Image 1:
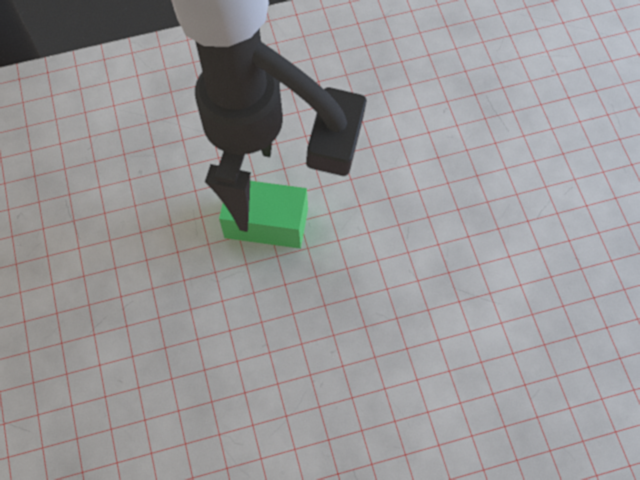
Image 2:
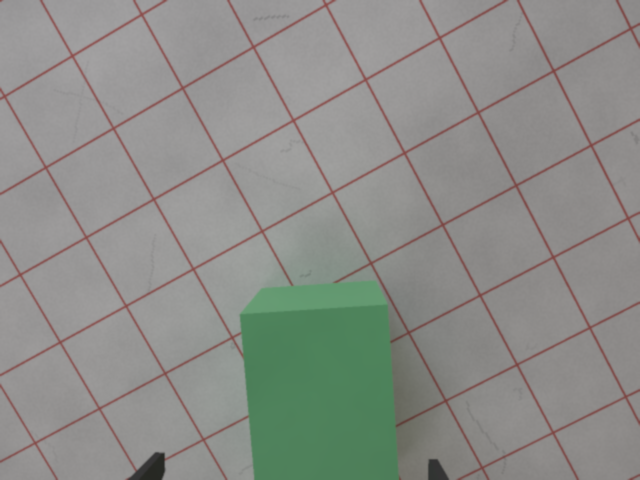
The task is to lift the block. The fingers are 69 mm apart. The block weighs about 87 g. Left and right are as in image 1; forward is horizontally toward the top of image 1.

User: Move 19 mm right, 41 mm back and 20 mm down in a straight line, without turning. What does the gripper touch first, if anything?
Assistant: The block
